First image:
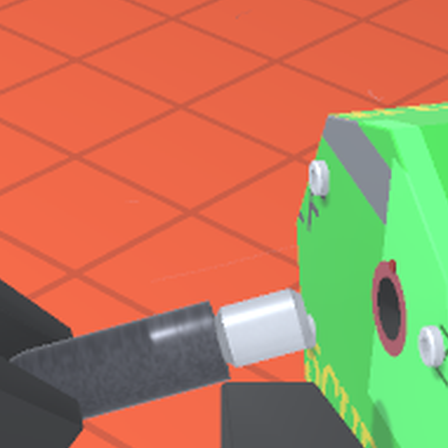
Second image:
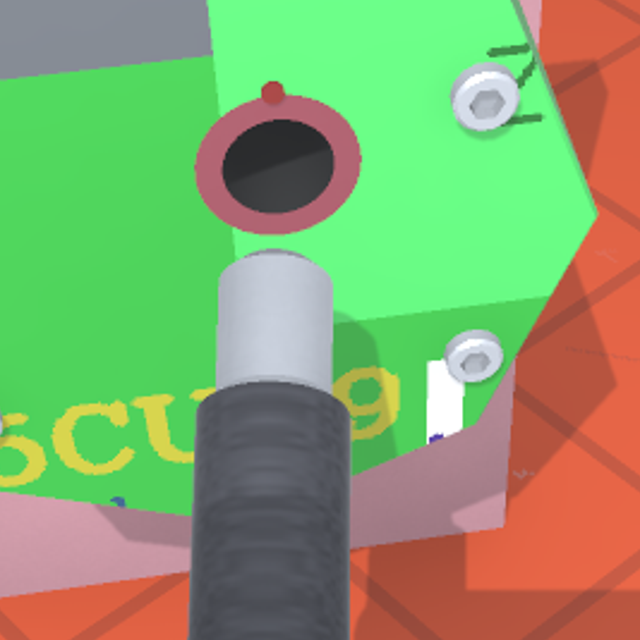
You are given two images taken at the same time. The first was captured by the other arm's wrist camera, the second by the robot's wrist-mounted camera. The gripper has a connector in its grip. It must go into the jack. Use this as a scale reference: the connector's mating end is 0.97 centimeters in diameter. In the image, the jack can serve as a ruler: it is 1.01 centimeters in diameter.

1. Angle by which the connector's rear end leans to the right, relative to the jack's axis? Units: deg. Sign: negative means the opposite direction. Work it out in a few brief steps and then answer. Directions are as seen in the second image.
Leading end at [276, 270]
30 mm back along its center line: [269, 599]
If it were straight, that would be at [329, 537]
The difference has a component of 73.3 px to the left
At about 12.97 px/mm, that's 73.3 / 12.97 = 5.7 mm
Its rear end leans asin(5.7 / 30) = 11° that way, so its leading end points to the right
Answer: -11
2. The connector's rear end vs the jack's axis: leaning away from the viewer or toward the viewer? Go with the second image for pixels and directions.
away
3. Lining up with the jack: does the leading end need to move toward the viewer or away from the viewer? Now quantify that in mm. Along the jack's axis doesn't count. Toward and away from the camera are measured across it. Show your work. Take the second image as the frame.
The second image: leading end at [276, 270], jack at [278, 167]
The first image: leading end at [307, 315], jack at [389, 308]
Let g be the gap along the axis, d the offset away from the second image's camera, and s the offset to the right in the second image
s ≈ -2.0 mm
In the second image it looks 8.1 mm out along the axis: 0.61 g + 0.79 d + 0.01 s = 8.1
In the first image it looks 12.5 mm out along the axis: 0.94 g + 0.17 d - 0.3 s = 12.5
Solving: g = 12.6 mm, d = 0.6 mm
Answer: toward, 0.6 mm
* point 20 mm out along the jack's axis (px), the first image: [265, 324]
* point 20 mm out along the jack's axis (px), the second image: [310, 321]
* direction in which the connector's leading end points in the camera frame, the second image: [0.00, -0.95, 0.30]
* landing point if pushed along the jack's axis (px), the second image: [257, 176]
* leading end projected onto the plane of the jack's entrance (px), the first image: [384, 306]
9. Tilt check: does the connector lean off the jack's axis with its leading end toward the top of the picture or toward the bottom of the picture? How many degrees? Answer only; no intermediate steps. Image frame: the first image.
up, 8°
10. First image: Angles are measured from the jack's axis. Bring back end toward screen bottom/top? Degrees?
Toward screen top, 8°
